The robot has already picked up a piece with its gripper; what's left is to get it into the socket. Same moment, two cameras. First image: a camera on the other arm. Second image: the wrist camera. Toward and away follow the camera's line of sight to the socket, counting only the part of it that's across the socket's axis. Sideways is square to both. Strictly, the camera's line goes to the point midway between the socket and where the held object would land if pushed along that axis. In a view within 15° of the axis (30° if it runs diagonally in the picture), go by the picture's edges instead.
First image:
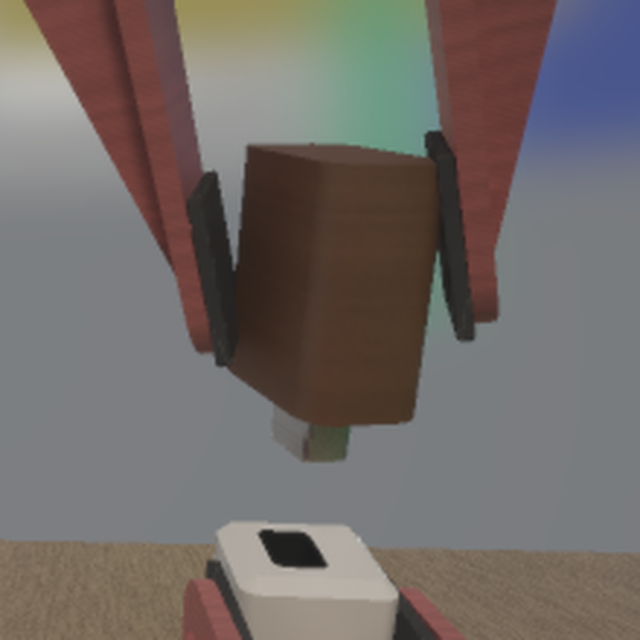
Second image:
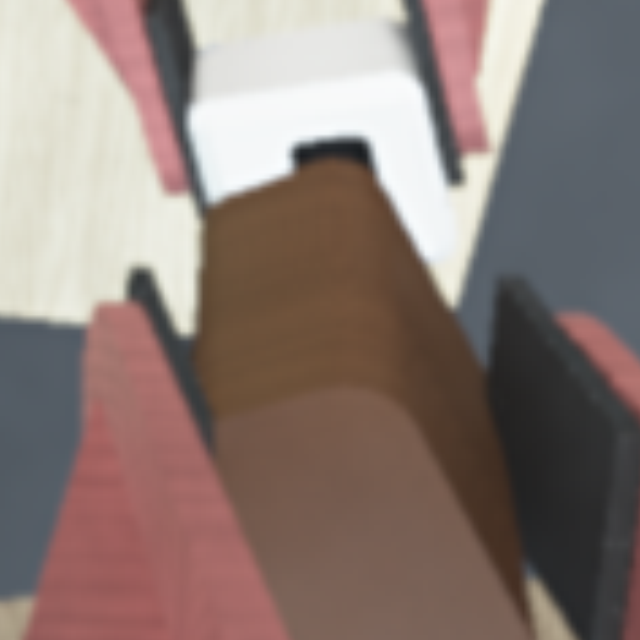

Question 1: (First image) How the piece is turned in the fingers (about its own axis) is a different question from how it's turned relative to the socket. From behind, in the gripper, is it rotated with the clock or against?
against
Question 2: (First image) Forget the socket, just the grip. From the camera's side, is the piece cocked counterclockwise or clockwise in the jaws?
counterclockwise
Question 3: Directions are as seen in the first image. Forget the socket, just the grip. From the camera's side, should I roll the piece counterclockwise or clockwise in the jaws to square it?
clockwise
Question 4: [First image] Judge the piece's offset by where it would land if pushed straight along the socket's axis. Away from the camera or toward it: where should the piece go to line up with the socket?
Away from it
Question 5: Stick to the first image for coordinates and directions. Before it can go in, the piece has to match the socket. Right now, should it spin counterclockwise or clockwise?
clockwise
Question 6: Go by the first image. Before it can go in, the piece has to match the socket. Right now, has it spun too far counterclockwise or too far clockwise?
counterclockwise
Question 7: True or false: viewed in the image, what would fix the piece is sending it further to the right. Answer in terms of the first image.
False
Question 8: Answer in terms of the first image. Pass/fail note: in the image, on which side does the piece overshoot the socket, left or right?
Right
